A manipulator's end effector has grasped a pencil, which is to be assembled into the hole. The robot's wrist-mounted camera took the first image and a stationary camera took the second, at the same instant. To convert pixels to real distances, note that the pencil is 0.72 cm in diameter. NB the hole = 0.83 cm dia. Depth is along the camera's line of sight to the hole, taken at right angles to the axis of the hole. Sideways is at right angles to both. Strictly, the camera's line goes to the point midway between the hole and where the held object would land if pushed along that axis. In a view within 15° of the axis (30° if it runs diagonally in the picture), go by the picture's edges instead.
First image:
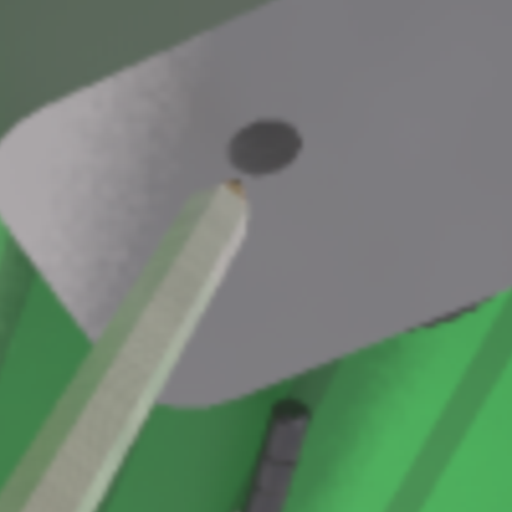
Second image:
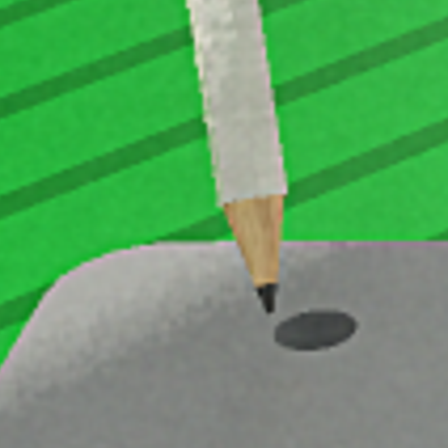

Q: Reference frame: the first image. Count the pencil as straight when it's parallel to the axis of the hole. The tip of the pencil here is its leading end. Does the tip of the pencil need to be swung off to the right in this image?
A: No.

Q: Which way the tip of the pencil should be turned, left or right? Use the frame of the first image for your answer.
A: It should be turned to the left.

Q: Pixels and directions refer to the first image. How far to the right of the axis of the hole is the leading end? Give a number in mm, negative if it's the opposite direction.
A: -4

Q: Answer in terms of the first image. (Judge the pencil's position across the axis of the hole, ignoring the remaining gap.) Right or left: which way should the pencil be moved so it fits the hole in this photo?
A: right

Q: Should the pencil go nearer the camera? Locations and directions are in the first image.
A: Yes

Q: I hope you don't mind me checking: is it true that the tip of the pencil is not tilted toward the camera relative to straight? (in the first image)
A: Yes

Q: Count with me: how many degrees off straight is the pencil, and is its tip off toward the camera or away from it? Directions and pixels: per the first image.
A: 27.3 degrees, away from the camera.
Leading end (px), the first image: (237, 181)
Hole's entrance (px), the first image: (264, 147)
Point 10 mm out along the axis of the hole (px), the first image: (282, 206)
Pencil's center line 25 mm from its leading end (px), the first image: (190, 261)
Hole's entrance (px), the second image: (315, 330)
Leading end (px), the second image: (270, 313)
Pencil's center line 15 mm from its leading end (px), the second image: (247, 160)
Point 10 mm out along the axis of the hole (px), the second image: (304, 237)
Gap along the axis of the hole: 2 mm
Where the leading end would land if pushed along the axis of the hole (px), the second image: (272, 334)
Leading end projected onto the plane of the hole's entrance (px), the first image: (233, 168)

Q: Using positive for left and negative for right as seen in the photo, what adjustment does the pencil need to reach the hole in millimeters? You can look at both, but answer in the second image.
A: -4 mm
